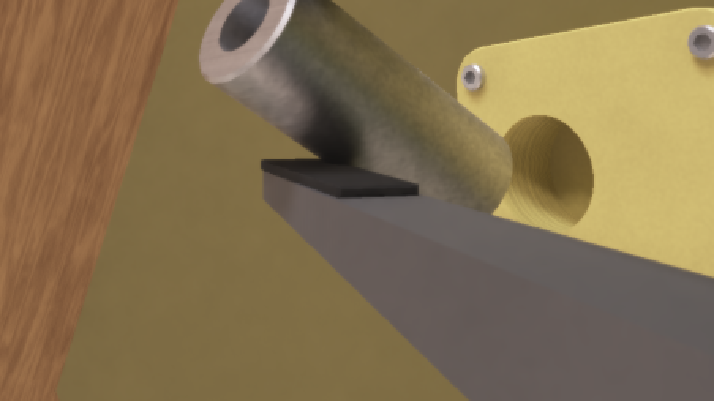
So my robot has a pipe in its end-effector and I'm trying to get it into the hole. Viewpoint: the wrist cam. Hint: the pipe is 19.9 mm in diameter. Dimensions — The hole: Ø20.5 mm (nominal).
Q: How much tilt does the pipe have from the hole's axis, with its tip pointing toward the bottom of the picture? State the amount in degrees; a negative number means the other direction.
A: 30.4
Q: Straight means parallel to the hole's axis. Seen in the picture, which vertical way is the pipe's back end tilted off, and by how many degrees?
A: Up, 30.4°
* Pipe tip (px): [459, 181]
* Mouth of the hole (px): [542, 173]
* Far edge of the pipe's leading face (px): [413, 182]
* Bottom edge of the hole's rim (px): [551, 233]
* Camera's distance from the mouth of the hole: 17.3 cm
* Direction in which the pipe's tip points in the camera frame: [0.74, 0.53, 0.41]
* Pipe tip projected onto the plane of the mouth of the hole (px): [541, 174]
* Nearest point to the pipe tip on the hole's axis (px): [460, 181]
